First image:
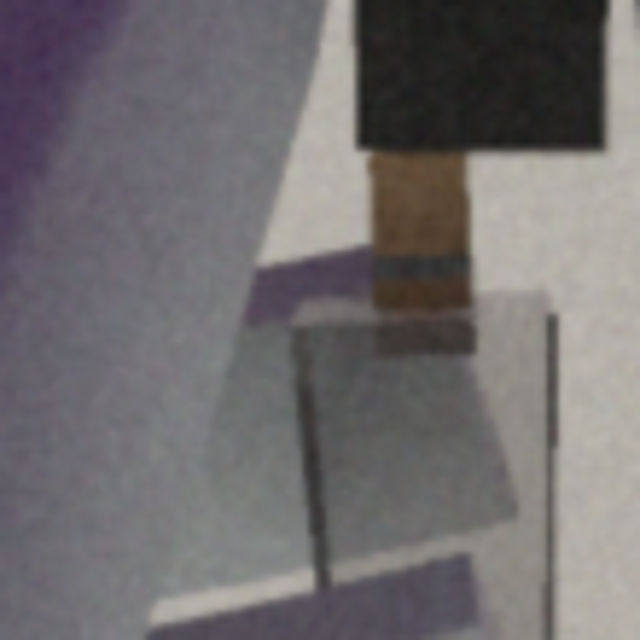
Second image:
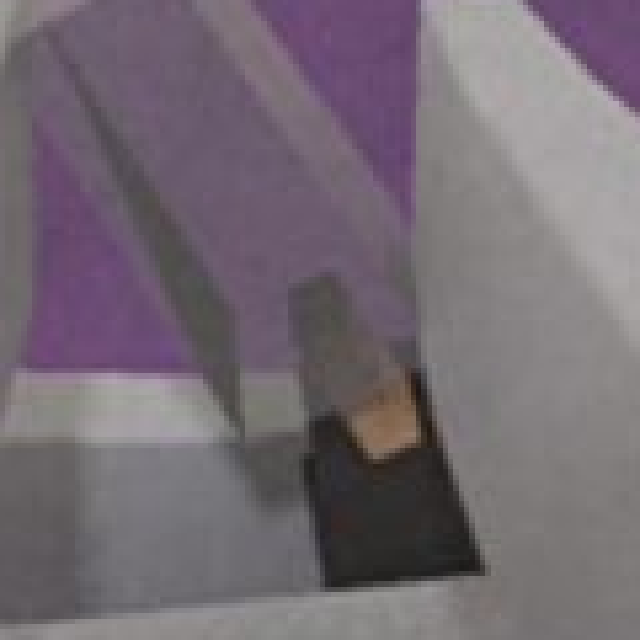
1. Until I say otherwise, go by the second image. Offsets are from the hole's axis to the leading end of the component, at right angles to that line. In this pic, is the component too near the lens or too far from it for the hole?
Too near
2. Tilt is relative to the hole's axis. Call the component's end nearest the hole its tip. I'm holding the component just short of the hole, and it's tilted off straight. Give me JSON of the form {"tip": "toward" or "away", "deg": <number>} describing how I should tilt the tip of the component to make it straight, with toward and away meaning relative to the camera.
{"tip": "away", "deg": 3}
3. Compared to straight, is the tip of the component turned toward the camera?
Yes
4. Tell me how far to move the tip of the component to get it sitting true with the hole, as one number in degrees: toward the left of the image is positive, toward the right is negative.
17°
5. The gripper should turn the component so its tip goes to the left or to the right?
So the tip goes to the left.
